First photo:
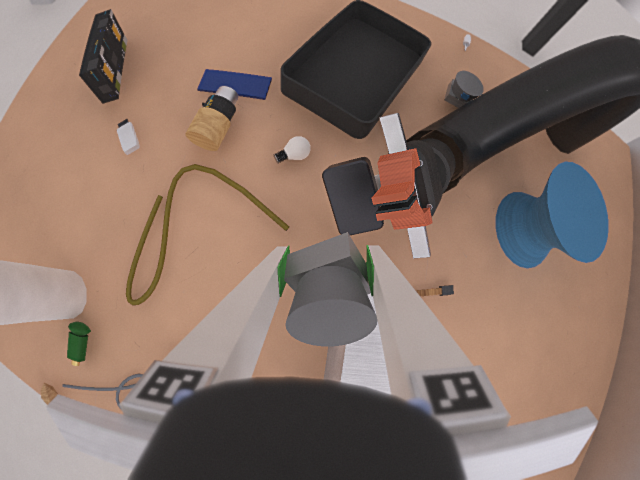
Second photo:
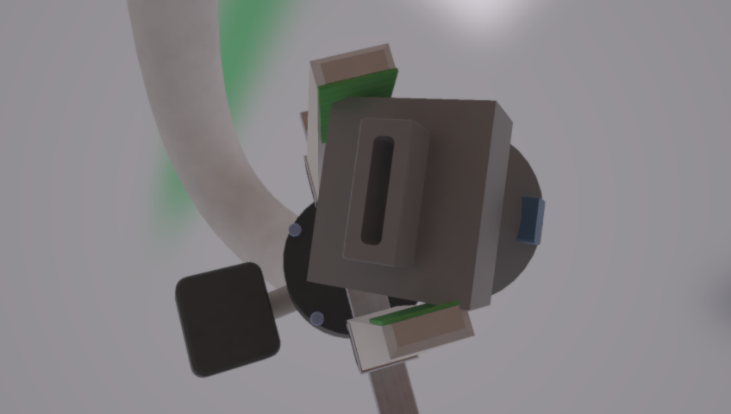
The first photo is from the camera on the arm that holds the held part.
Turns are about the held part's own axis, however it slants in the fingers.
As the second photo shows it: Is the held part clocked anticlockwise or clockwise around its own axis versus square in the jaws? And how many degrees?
24 degrees clockwise
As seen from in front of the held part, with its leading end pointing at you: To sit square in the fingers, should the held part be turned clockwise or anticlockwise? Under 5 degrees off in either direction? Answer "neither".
anticlockwise
